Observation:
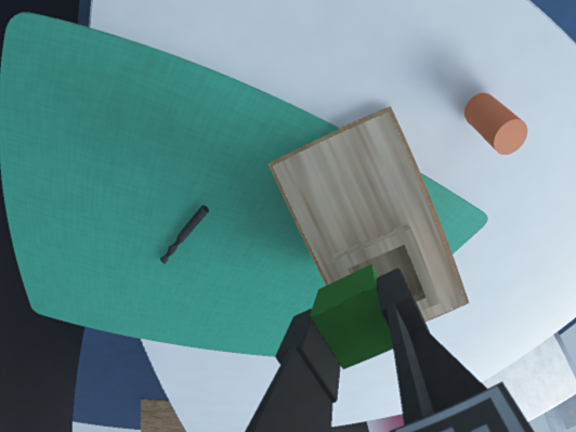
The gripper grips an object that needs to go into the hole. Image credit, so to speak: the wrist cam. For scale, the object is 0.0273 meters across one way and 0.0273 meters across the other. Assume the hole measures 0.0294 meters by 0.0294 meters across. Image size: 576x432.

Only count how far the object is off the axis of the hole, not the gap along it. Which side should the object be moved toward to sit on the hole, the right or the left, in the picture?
right
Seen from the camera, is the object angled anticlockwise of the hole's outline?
Yes
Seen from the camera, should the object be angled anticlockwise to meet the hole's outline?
No
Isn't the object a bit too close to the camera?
No
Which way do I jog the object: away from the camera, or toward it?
toward
